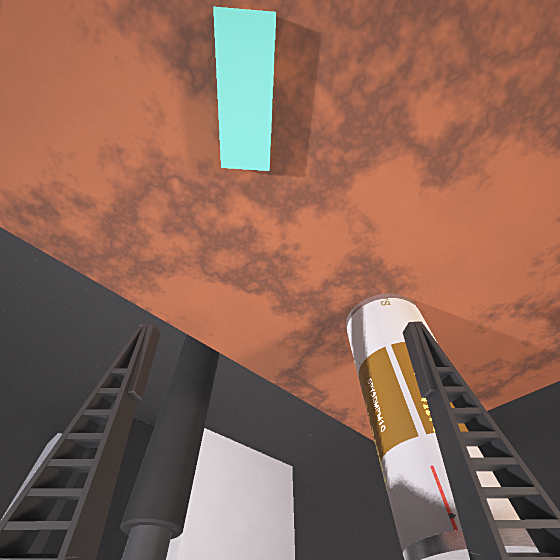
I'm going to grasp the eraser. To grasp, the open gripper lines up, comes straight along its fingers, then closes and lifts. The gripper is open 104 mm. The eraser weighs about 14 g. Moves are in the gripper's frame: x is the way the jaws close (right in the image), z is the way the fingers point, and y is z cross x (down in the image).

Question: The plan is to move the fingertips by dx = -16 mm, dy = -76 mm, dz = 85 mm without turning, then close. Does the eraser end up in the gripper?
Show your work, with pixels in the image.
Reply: Open fingertips: [111, 49] and [367, 47]
Their height above the table: 9 mm
Way in: clear.
The fingers overlap it by 5 mm from their tips.
Width at the pads: 22 mm
Once gripped, the pads press on it head-on.
Weight: about 14 g
Center of mass: [246, 98]
The pads can hold that.
Answer: Yes

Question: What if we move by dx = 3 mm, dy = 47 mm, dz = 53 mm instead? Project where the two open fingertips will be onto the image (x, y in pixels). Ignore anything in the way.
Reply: [205, 294] and [364, 293]

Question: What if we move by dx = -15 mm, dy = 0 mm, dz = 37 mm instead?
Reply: [146, 262] and [354, 261]

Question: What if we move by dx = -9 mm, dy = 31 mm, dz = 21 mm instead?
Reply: [169, 322] and [360, 322]
